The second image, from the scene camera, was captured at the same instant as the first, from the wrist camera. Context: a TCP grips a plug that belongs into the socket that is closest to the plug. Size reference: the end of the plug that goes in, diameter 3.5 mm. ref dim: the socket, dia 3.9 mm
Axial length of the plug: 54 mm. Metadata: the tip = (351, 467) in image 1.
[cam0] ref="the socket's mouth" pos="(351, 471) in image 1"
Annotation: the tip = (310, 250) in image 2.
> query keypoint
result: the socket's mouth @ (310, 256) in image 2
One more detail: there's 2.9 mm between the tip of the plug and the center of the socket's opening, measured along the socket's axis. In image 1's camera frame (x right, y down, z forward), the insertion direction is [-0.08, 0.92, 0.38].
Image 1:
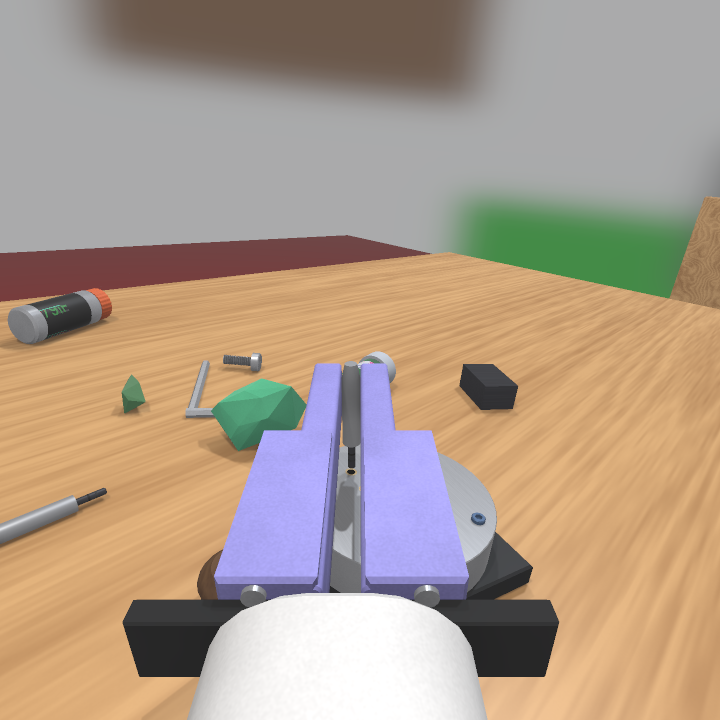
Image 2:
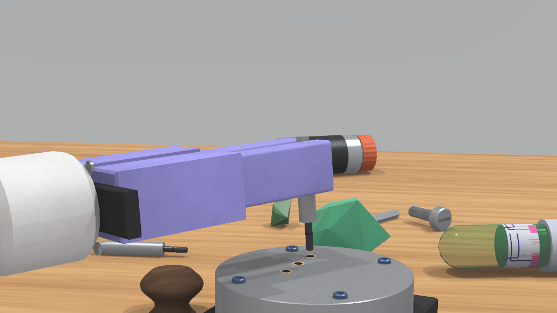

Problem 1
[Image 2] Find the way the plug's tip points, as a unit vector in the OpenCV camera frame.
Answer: [0.07, 0.99, 0.12]
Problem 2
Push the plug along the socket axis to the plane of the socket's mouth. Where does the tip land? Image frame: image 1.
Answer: (351, 472)
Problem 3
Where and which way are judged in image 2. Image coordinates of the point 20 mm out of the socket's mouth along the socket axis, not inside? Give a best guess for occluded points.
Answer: (310, 214)
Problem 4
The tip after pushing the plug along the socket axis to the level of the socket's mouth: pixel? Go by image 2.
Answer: (309, 256)
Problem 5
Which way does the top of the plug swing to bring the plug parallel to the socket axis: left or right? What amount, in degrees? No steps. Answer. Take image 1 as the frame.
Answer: 5° right
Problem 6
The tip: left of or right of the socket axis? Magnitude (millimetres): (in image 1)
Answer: 0.1 mm right
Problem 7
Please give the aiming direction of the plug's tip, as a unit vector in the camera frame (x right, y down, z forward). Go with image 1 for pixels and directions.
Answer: [0.00, 0.91, 0.41]
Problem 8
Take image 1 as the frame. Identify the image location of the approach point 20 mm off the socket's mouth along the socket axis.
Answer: (354, 435)
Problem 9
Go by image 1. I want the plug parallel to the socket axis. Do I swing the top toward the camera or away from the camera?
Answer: away
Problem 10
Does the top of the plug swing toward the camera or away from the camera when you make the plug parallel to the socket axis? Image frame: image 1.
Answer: away
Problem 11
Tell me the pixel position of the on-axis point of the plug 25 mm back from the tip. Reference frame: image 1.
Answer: (351, 421)
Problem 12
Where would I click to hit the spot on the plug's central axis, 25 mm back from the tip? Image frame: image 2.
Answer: (306, 197)
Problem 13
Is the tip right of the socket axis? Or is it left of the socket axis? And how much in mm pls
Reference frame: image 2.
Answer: 0.1 mm left
